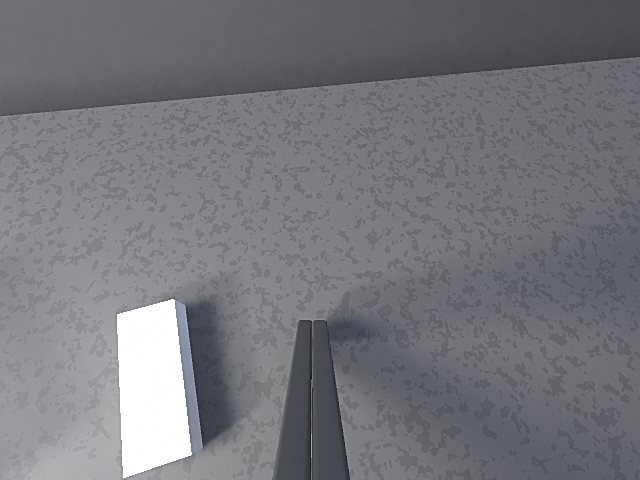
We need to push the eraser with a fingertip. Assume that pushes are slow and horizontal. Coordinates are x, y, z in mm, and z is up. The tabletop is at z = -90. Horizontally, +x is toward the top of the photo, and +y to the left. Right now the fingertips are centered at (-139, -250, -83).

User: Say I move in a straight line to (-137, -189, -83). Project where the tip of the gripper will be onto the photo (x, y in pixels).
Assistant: (159, 327)

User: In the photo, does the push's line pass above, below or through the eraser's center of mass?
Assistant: Above it

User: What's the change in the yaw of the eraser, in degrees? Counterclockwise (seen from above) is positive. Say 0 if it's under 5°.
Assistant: 30
